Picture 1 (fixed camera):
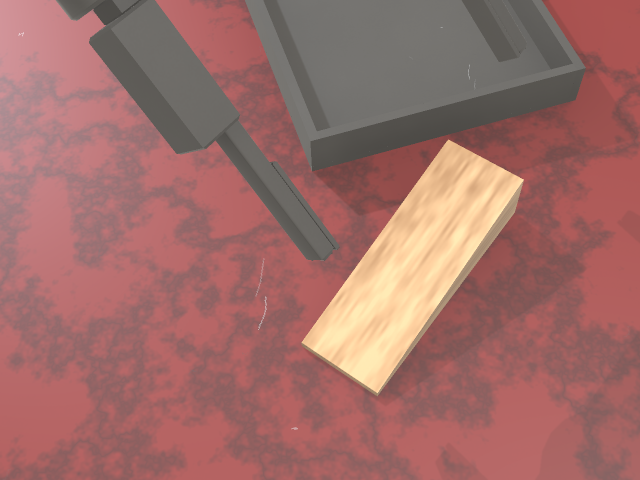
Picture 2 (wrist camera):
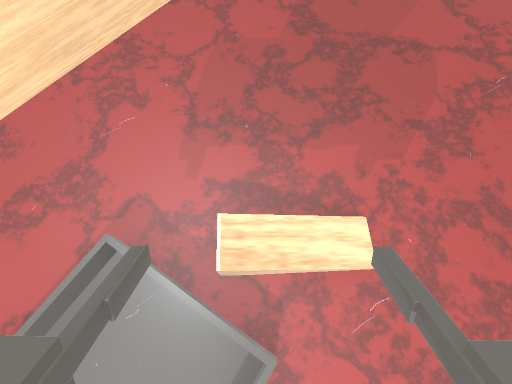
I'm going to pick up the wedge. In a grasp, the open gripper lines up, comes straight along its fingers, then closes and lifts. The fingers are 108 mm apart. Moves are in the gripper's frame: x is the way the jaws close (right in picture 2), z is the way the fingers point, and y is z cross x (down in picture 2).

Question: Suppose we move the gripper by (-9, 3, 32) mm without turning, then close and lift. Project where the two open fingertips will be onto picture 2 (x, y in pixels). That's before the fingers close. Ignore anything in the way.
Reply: (156, 228) and (335, 229)

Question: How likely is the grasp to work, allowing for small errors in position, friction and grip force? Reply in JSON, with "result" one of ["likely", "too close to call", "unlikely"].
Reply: {"result": "unlikely"}

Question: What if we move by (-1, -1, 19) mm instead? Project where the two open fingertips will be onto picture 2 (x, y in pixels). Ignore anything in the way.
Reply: (161, 233) and (357, 233)
